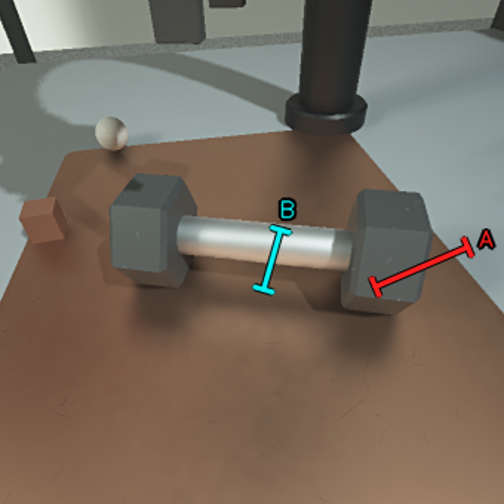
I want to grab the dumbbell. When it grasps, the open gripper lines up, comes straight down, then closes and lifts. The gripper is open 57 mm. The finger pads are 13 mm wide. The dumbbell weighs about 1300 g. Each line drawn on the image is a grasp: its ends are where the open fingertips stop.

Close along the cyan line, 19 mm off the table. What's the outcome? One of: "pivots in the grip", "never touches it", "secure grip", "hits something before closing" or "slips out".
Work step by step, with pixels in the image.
Open fingertips: (263, 289) and (280, 230)
Way in: clear.
The fingers overlap it by 24 mm from their tips.
Width at the pads: 24 mm
Once gripped, the pads press on it head-on.
Weight: about 1300 g
Center of mass: (262, 242), 6 mm horizontally from the middle of where it's gripped
The pads can hold that.
Answer: secure grip
